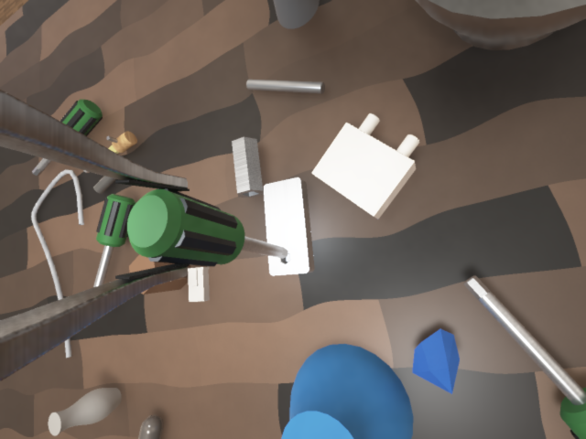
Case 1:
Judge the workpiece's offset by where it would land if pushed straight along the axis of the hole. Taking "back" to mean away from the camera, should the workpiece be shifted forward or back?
back

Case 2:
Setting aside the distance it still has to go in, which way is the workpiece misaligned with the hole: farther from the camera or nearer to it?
Nearer

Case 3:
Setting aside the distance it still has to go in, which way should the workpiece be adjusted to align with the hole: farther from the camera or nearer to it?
Farther

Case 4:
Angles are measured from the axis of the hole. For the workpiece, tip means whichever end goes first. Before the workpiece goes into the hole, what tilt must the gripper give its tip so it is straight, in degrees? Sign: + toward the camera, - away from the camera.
+2°

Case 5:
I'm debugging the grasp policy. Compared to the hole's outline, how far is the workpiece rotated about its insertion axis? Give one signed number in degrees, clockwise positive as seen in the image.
12°

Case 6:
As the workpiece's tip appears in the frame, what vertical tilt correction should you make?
Tip tilted up

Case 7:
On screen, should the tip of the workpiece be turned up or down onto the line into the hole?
up

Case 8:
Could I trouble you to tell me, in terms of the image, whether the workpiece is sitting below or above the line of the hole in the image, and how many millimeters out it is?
Above, 3.3 mm

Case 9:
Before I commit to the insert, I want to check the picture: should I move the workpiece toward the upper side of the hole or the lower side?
Move it toward the lower side in the picture.
